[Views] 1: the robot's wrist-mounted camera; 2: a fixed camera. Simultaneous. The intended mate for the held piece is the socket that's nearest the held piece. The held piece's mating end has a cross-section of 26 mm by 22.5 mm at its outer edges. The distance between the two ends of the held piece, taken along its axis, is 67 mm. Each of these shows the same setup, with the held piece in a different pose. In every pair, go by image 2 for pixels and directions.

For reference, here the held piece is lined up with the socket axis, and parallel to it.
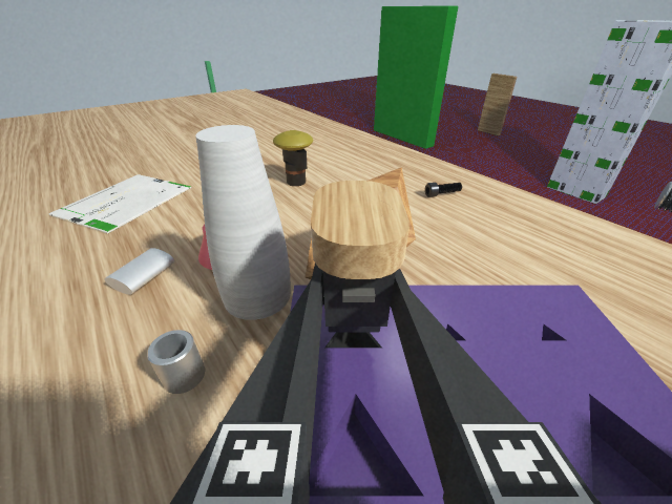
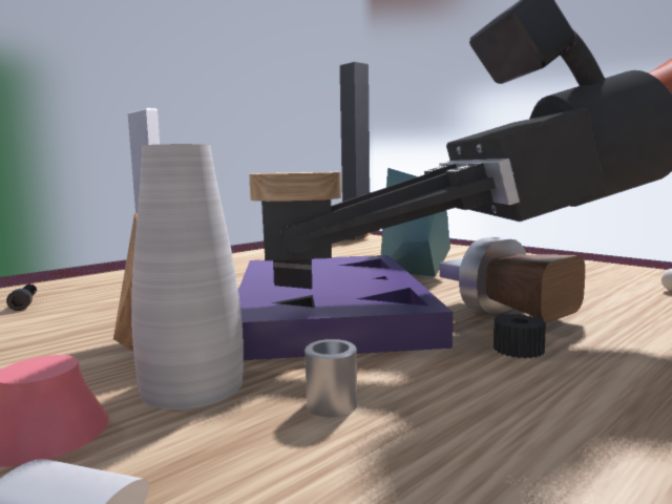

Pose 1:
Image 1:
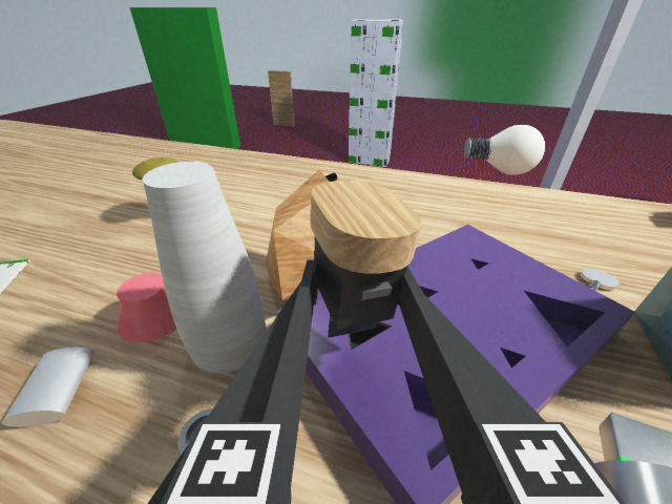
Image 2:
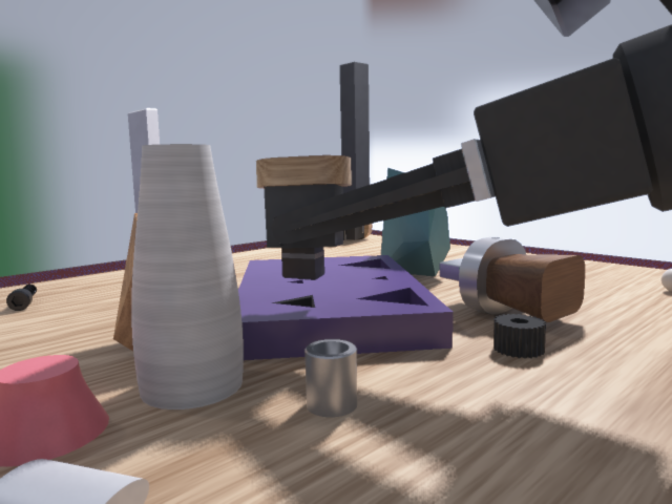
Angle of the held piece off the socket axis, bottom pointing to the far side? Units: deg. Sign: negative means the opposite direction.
-5.7

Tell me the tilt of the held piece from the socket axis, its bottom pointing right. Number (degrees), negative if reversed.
0.1

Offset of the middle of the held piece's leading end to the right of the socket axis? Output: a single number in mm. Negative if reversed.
5.2

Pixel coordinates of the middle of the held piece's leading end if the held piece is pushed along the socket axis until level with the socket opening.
(308, 308)

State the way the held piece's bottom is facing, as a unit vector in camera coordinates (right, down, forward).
[0.03, 1.00, 0.05]

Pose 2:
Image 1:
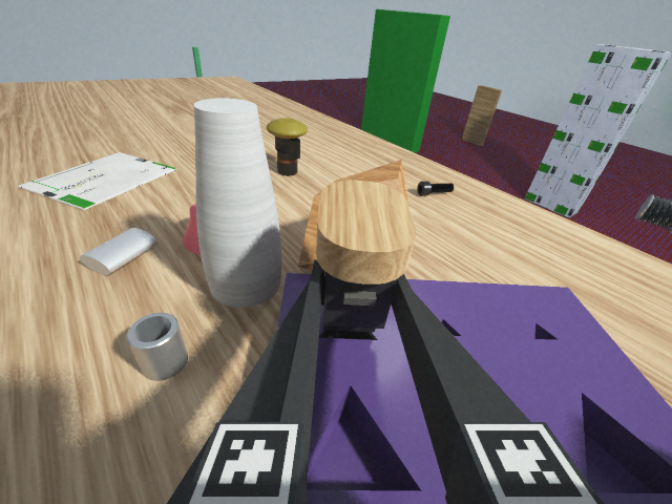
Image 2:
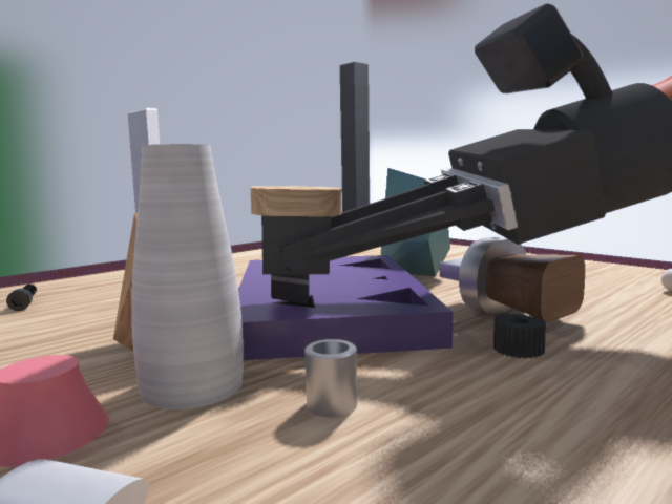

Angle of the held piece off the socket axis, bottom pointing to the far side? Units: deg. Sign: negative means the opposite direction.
0.2

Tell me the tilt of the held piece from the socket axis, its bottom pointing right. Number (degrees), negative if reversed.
-2.2

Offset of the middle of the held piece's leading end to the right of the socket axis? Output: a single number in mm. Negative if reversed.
-2.1

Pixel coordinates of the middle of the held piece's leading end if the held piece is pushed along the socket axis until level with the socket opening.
(296, 301)

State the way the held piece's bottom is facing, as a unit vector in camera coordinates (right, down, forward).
[-0.02, 0.99, 0.15]

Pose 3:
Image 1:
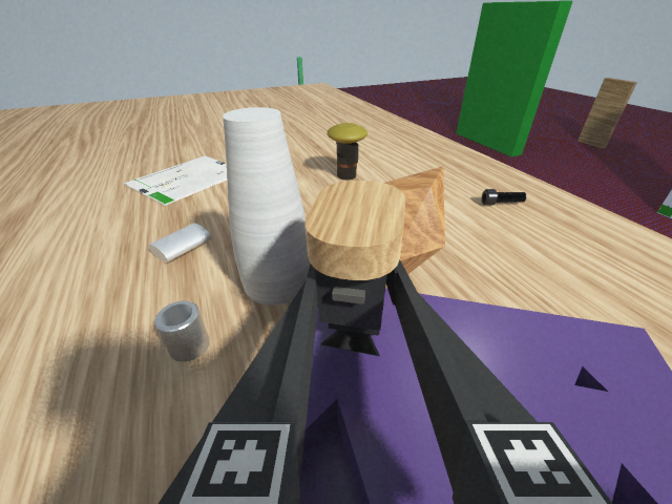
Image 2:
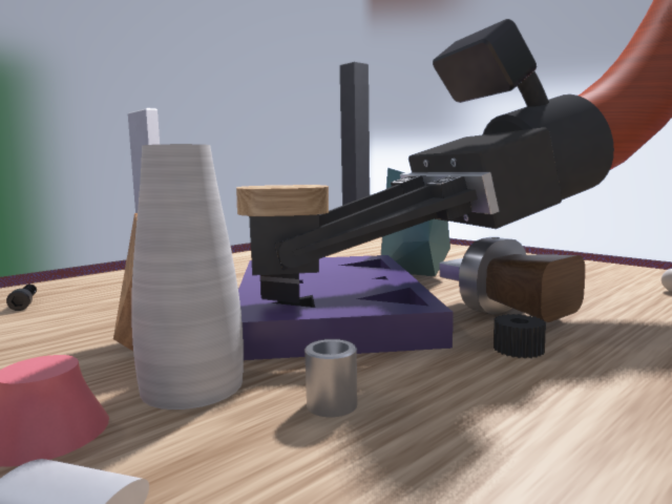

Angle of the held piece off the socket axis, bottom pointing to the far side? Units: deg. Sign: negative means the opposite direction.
0.7

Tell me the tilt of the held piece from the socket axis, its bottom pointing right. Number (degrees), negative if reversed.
-0.4

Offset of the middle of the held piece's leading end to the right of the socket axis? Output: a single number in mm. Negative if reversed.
-8.1

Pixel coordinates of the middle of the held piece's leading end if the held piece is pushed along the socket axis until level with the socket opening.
(286, 302)

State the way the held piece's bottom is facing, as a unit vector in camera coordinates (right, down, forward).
[0.01, 0.99, 0.16]
